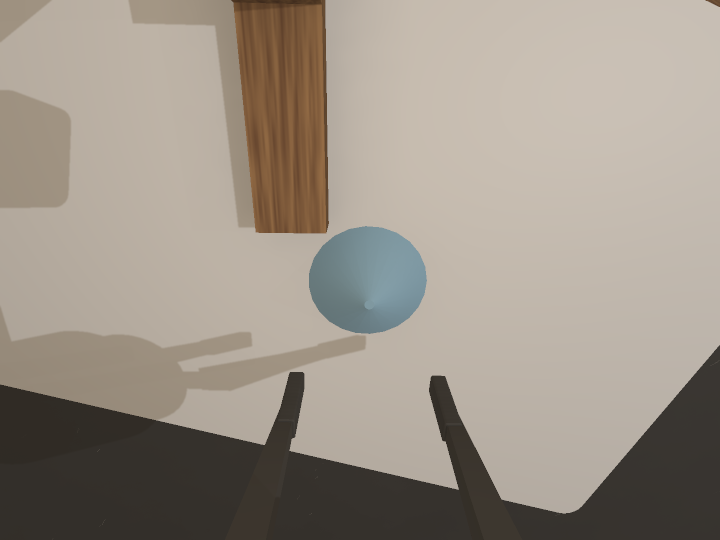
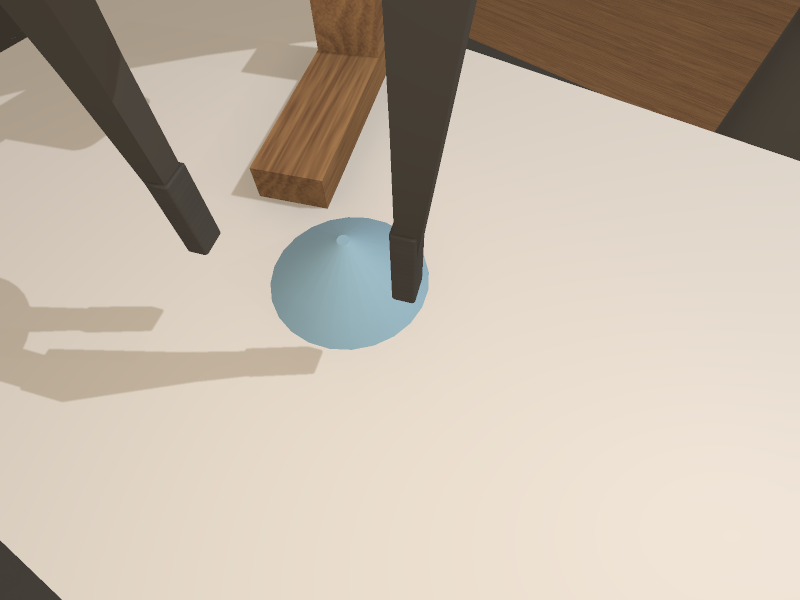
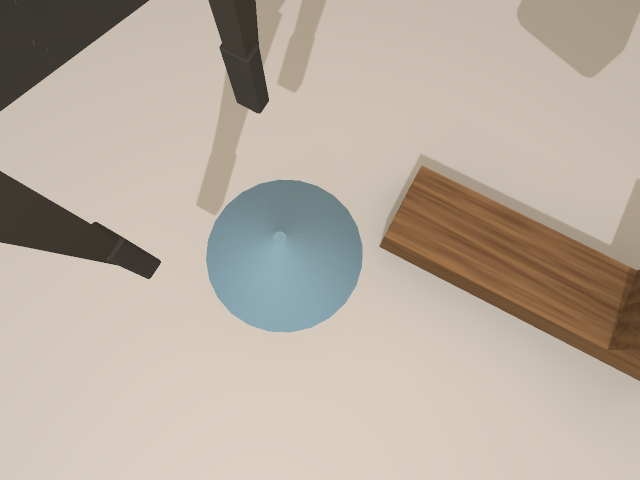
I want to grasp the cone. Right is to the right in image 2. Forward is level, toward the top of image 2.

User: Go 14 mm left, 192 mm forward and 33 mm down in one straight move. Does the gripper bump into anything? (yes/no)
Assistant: yes
